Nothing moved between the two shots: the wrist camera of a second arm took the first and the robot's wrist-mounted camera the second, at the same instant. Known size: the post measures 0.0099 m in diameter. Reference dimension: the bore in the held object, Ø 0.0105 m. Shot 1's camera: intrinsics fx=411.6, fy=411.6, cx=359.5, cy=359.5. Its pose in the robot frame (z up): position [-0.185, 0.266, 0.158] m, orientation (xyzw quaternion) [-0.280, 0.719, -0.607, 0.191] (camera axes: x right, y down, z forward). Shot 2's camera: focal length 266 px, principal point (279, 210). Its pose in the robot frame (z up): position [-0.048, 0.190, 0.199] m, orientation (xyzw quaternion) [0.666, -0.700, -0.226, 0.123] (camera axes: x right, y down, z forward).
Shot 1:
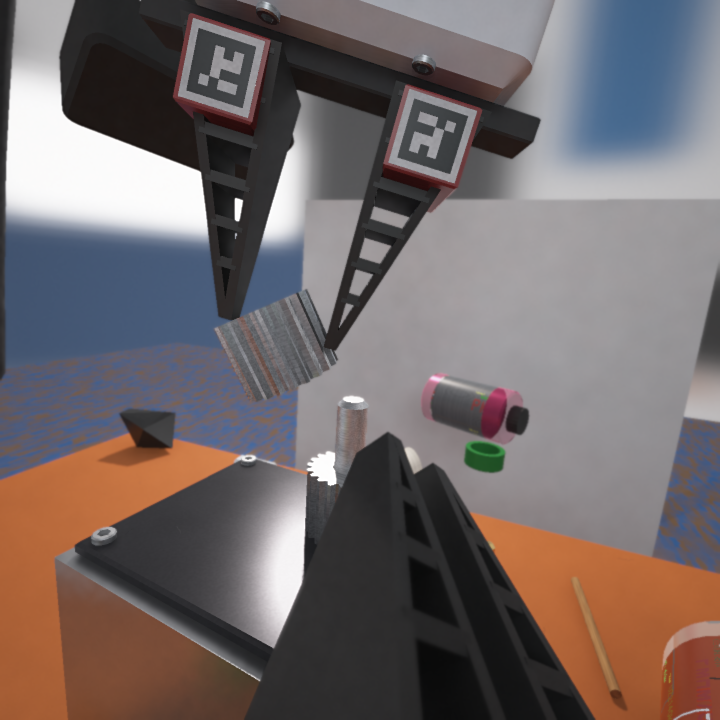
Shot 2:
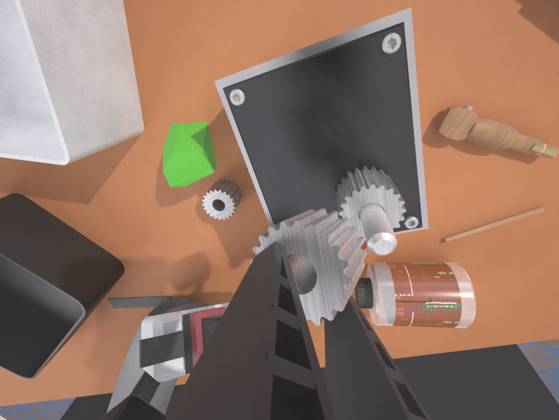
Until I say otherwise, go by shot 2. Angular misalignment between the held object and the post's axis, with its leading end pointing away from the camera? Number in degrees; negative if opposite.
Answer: 23

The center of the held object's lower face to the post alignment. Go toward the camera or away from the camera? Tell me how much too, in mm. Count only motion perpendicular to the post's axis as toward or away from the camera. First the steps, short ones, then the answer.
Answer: Shot 2: leading end at (322, 250), post at (383, 247)
Shot 1: leading end at (294, 378), post at (353, 399)
Let g be the gap along the axis, d the offset away from shot 2's camera, and s the offset to the right in shot 2
s ≈ -19.4 mm
In shot 2 it looks -3.9 mm out along the axis: 0.62 g + 0.78 d + 0.12 s = -3.9
In shot 1 it looks 4.7 mm out along the axis: 0.96 g - 0.13 d + 0.25 s = 4.7
Solving: g = 8.7 mm, d = -9.0 mm
So: 9.0 mm away

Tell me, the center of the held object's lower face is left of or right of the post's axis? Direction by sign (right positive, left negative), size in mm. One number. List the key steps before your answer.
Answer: Leading end at (322, 250), post at (383, 247)
Gap along the axis ≈ 8.7 mm
Pushed straight on, it lands at (322, 234)
Its miss has a component of 57.6 px left
Scale that way ≈ 2.97 px/mm
Offset = 57.6 / 2.97 = 19.4 mm
So: -19.4
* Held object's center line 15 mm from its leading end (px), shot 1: (271, 330)
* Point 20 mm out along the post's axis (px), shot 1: (357, 336)
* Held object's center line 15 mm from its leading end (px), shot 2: (305, 265)
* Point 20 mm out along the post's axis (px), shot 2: (397, 290)
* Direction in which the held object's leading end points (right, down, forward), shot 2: [0.44, -0.14, 0.88]
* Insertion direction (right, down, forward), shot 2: [0.13, -0.48, 0.87]
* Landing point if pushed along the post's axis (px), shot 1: (293, 408)
